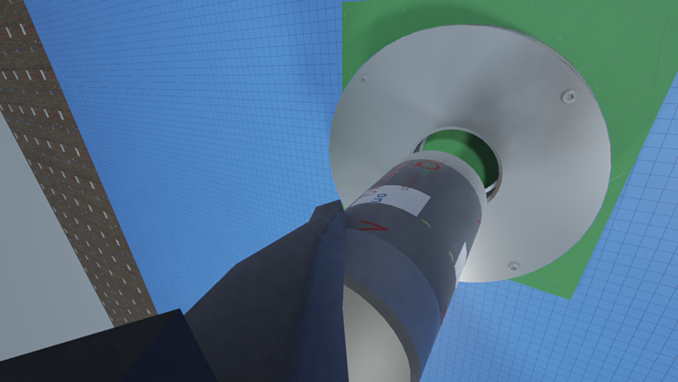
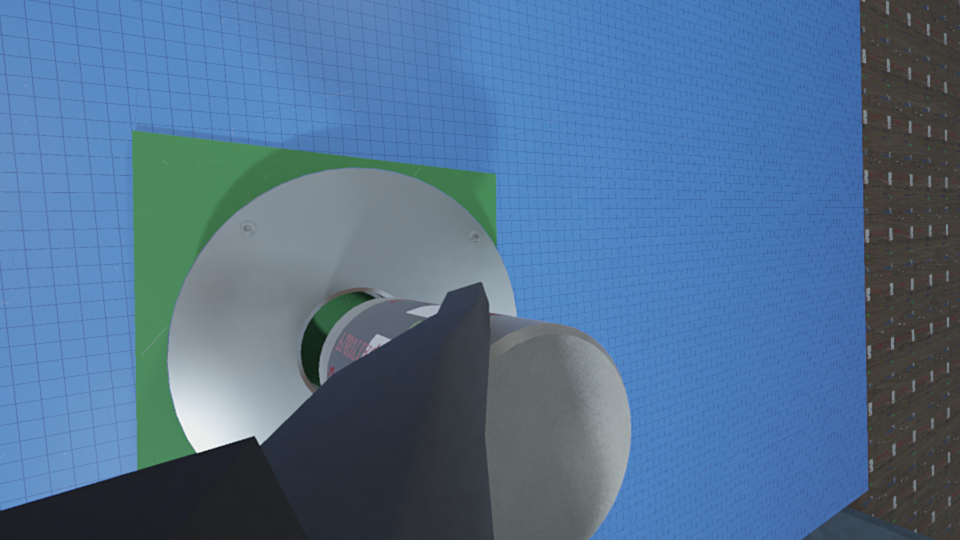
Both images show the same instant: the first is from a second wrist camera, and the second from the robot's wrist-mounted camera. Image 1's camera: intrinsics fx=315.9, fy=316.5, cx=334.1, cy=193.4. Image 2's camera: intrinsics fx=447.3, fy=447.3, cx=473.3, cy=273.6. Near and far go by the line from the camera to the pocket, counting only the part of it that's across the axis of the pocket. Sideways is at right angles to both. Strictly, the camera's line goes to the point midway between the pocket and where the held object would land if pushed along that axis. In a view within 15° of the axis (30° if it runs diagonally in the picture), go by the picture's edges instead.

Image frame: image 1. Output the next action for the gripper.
It's lined up and straight, so guide it straight in.
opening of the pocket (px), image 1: [450, 172]
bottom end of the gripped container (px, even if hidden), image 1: [434, 196]
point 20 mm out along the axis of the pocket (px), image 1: [442, 184]
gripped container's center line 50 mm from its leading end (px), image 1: [400, 243]
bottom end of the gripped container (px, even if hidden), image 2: [385, 361]
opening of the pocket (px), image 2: [361, 348]
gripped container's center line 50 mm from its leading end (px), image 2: [436, 389]
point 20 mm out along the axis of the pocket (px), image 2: [373, 354]
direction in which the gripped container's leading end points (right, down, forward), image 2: [-0.50, -0.01, 0.87]
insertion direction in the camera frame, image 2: [-0.50, -0.01, 0.87]
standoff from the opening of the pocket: 36.6 mm
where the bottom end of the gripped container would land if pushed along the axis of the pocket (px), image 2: [360, 348]
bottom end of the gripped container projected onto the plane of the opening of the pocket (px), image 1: [451, 172]
